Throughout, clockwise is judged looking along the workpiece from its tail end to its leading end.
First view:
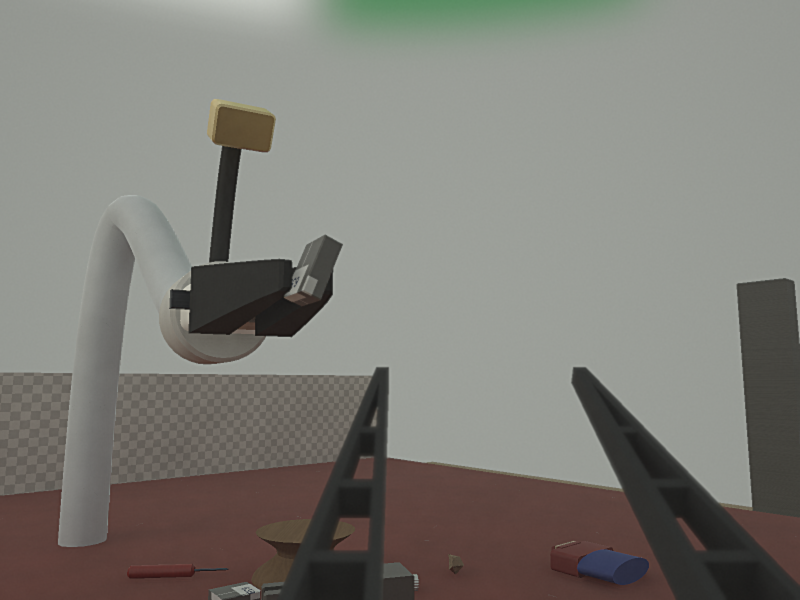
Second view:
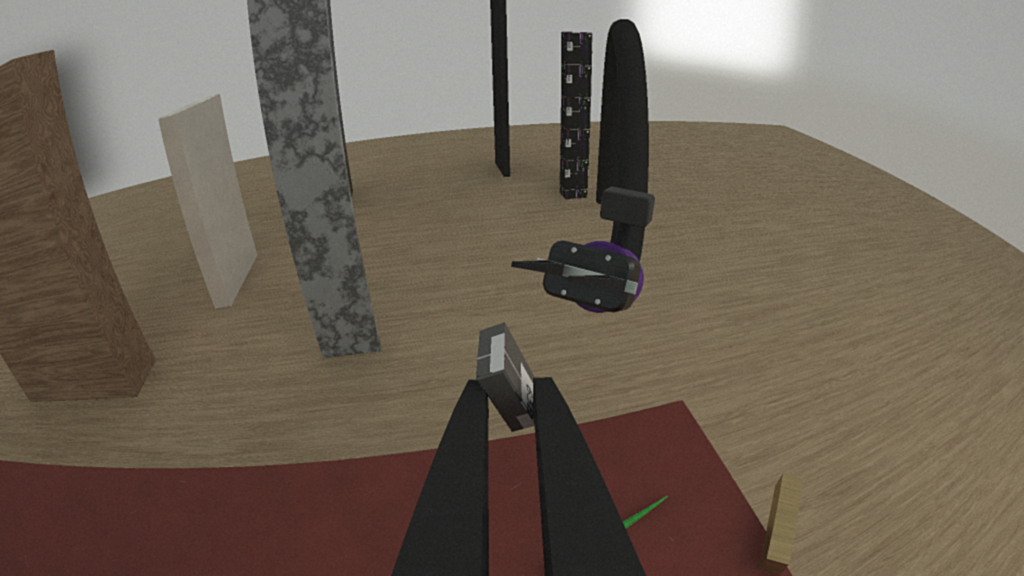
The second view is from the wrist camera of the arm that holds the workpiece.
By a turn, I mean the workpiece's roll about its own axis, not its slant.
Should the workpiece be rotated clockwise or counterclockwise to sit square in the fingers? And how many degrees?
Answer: clockwise, 22 degrees
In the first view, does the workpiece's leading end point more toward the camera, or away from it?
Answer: toward
